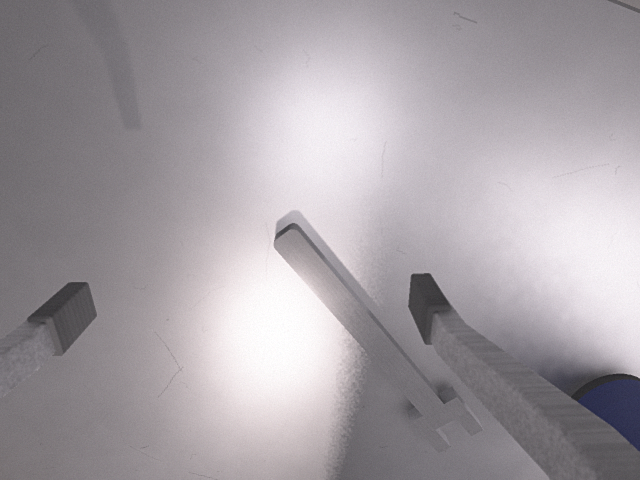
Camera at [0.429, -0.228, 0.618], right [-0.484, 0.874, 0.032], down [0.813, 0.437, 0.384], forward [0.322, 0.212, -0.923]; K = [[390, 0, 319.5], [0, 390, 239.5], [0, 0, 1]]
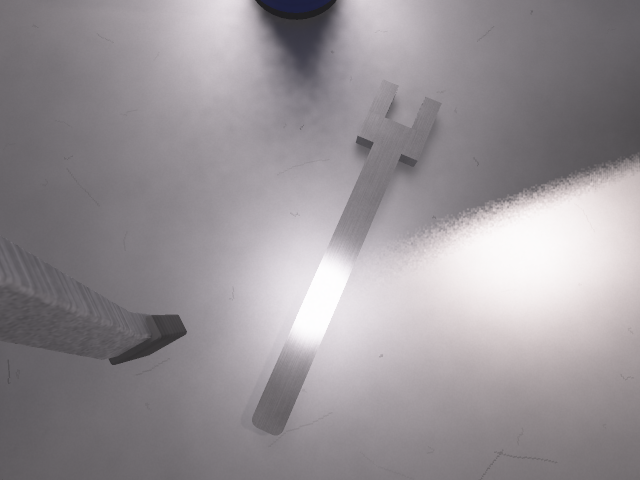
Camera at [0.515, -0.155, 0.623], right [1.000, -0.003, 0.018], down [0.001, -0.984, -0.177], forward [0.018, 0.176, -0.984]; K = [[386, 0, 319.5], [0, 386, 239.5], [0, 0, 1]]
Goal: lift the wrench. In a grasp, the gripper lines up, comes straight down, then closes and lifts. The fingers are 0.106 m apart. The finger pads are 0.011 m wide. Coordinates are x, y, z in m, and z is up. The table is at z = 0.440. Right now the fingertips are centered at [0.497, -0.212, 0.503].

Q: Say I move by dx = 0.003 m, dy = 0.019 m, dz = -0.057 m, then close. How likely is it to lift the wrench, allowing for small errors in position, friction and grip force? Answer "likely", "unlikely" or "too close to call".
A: too close to call

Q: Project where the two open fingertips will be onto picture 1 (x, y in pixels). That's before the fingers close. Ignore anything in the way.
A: [190, 257] and [409, 252]

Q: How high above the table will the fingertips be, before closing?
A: 0.006 m

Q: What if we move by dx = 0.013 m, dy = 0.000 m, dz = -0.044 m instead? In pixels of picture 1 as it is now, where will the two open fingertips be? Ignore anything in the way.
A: [134, 270] and [369, 264]

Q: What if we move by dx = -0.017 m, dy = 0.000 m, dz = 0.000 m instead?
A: [109, 259] and [437, 251]

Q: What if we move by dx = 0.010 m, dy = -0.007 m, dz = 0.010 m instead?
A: [47, 331] and [381, 321]
